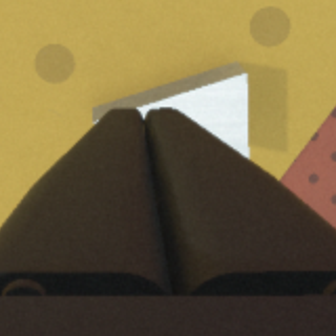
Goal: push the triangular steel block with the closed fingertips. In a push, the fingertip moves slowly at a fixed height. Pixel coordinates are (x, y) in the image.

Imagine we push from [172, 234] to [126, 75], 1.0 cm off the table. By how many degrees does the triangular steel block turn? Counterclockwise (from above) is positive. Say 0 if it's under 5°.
-45
